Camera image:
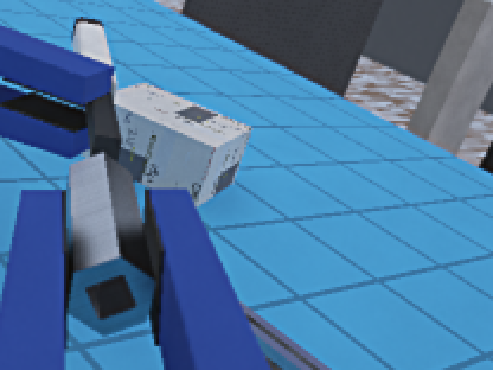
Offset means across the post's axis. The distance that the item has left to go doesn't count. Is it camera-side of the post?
No.
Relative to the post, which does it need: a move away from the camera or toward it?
toward
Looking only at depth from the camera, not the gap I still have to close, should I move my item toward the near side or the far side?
Toward the near side.
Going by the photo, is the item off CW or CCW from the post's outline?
It's off 32° CCW.
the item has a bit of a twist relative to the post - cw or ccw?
ccw
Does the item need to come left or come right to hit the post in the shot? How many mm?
Right, 3.0 mm
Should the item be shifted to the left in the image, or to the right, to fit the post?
It should be shifted to the right.
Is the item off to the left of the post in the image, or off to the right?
It's off to the left.
